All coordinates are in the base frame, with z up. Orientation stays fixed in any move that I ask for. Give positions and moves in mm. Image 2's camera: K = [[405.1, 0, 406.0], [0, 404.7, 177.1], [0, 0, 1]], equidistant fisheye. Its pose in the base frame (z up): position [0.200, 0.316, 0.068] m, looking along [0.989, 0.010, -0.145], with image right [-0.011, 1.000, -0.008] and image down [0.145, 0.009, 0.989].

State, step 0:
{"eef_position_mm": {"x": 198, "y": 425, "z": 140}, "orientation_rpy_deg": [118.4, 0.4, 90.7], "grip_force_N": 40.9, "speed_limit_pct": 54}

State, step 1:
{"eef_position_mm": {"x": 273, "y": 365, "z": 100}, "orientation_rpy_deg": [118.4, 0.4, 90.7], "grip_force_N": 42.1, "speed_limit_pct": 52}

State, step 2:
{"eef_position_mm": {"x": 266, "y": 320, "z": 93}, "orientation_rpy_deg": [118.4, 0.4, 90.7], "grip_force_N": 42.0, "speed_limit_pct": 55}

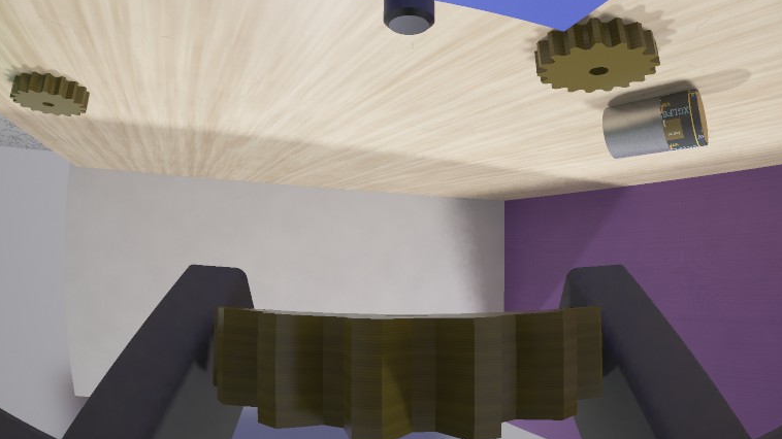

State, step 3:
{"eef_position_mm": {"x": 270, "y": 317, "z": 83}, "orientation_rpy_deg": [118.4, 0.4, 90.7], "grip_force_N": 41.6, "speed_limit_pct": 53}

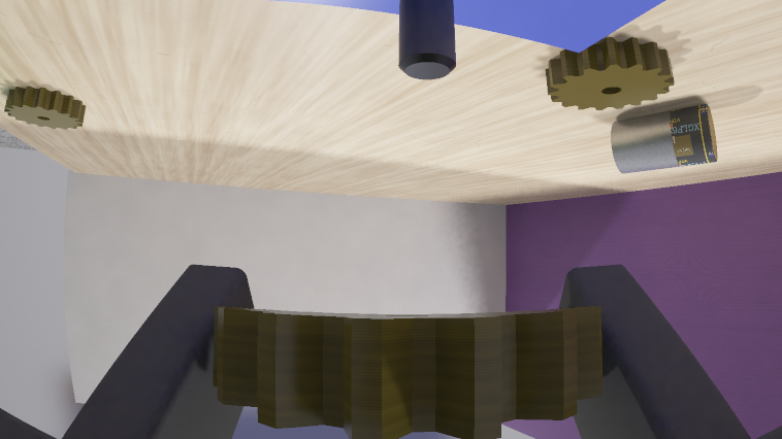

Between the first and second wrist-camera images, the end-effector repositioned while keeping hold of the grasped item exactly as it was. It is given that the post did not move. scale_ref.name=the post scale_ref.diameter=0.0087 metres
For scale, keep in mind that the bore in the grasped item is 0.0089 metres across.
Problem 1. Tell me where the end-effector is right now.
{"x": 270, "y": 317, "z": 83}
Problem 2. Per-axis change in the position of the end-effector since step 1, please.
{"x": -3, "y": -48, "z": -17}
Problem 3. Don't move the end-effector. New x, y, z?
{"x": 270, "y": 317, "z": 83}
